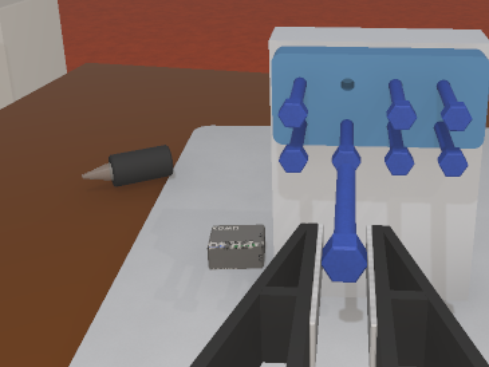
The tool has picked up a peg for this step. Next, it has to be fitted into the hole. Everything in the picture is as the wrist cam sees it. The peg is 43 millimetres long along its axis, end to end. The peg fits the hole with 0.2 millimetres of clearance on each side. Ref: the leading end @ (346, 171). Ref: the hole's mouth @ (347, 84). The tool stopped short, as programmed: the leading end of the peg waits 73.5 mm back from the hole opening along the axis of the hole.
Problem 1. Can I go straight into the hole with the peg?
Yes. It's lined up and straight, so guide it straight in.
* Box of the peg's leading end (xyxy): [337, 163, 355, 179]
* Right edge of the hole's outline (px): (354, 84)
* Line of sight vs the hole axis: 18.7°
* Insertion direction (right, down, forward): [0.04, -0.32, 0.95]
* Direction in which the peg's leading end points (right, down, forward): [0.05, -0.32, 0.95]
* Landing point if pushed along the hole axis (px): (347, 85)
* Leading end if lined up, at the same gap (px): (346, 171)
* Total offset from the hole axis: 0.1 mm
